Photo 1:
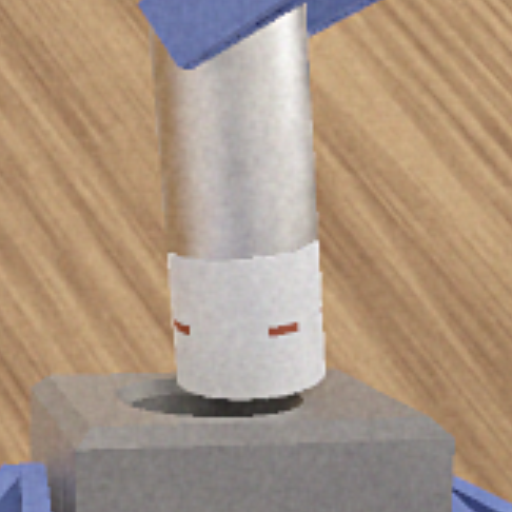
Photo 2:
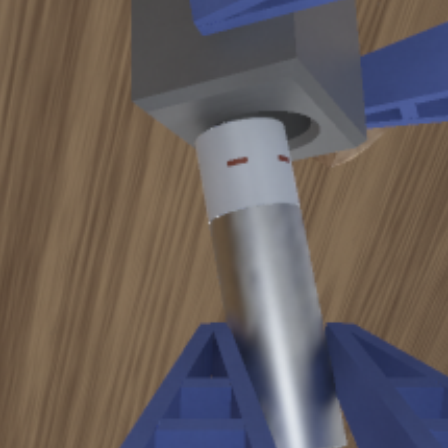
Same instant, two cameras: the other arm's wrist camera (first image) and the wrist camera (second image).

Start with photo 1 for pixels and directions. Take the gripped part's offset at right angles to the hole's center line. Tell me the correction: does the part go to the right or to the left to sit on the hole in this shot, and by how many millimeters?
To the left, 4.1 millimeters
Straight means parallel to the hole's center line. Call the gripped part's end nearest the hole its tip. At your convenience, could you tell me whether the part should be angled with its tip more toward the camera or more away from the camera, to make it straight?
Toward
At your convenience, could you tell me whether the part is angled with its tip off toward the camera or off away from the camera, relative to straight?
Away
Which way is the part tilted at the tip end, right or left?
Right
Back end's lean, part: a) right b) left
b
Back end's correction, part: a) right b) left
a
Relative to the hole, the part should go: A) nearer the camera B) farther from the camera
A
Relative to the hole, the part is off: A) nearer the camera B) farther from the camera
B
